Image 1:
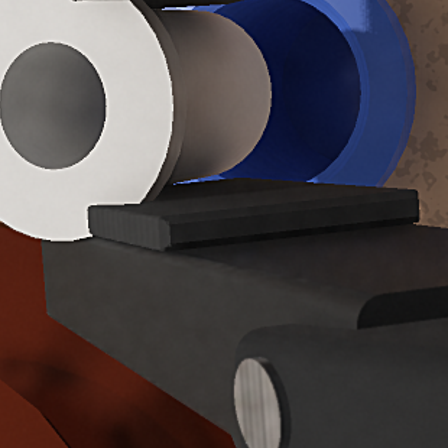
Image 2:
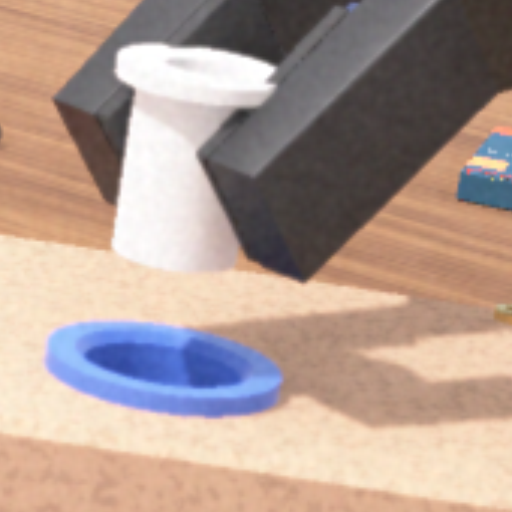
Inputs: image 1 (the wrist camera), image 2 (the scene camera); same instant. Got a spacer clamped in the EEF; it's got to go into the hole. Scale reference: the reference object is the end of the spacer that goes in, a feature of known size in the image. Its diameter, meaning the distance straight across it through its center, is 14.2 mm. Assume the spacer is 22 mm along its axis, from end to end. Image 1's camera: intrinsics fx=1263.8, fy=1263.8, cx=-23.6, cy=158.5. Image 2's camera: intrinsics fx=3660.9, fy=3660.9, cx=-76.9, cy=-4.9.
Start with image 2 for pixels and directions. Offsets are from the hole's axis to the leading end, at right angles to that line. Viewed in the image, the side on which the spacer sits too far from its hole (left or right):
Left
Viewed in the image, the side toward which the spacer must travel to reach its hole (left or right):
Right
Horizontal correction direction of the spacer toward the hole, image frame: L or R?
R
